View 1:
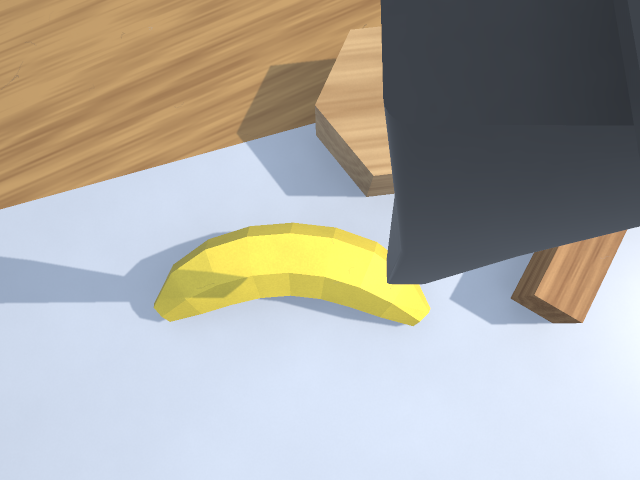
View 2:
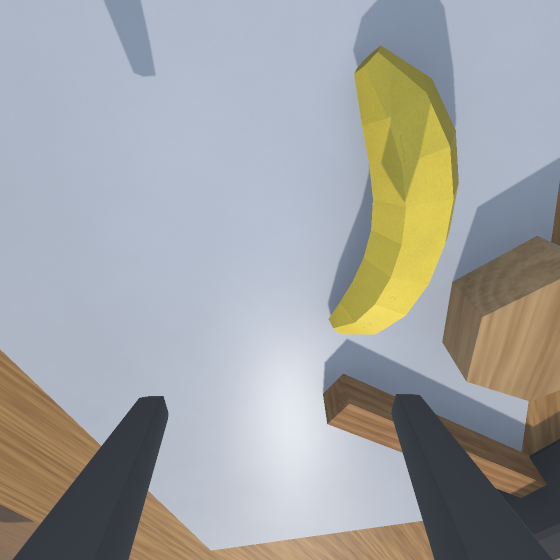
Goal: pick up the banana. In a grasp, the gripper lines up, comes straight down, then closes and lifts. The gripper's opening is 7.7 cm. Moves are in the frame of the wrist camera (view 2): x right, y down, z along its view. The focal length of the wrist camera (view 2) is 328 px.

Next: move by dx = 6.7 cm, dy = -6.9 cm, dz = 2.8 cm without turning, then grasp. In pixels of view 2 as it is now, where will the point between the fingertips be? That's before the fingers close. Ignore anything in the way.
(437, 215)

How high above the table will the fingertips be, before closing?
1.0 cm

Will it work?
Yes.

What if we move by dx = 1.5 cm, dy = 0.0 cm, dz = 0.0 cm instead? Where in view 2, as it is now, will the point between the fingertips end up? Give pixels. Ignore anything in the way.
(322, 404)

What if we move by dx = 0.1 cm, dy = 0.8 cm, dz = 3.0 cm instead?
(281, 396)
